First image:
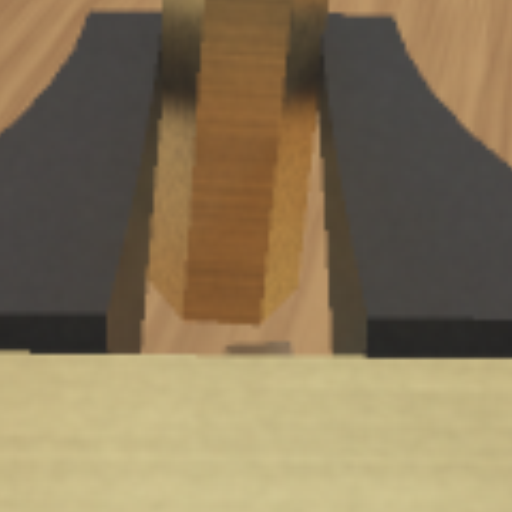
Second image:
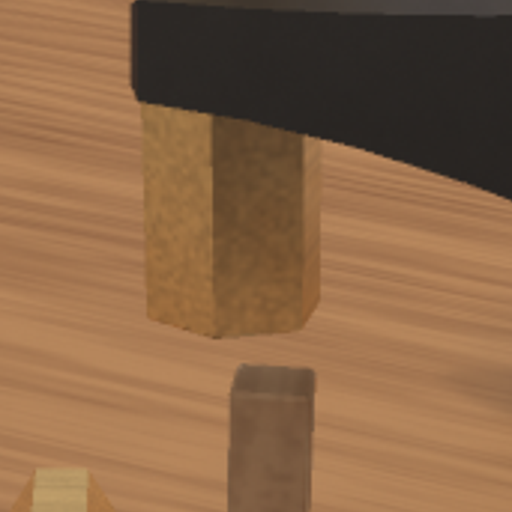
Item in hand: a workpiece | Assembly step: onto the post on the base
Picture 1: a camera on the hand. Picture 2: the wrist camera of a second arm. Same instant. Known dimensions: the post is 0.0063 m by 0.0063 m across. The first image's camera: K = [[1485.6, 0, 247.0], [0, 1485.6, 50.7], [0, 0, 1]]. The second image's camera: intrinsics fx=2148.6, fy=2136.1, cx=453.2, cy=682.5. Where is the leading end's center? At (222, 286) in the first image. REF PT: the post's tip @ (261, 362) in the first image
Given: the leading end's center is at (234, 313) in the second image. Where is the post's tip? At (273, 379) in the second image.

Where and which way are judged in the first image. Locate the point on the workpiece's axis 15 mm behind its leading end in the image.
(234, 142)

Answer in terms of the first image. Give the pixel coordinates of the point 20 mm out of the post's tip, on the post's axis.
(266, 176)

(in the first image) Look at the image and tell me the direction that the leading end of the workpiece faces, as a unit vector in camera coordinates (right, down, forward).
[-0.08, 0.90, 0.43]

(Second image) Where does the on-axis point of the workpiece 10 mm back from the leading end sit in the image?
(233, 182)

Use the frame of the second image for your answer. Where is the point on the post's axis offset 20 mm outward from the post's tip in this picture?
(280, 130)

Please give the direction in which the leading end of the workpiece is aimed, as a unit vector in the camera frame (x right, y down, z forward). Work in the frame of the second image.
[-0.04, 0.89, 0.46]

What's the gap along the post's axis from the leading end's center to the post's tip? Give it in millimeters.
6.7 mm

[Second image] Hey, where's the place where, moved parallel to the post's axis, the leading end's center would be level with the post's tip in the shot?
(233, 394)

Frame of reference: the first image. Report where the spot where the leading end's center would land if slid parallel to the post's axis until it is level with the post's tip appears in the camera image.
(222, 345)

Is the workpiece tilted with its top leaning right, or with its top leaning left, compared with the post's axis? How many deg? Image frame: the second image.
1° left

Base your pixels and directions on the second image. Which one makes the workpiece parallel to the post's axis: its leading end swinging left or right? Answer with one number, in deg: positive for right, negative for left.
-1

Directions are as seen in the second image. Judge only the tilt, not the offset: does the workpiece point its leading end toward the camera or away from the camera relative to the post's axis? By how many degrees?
4° toward

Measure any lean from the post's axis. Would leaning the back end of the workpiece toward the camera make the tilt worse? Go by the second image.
No

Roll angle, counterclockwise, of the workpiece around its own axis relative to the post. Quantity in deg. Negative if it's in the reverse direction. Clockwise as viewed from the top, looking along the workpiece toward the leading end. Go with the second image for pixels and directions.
-7

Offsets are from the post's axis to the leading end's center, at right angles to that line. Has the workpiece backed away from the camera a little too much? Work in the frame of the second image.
No

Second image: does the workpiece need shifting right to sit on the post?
yes

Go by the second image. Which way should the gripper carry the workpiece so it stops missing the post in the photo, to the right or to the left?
It should carry it to the right.
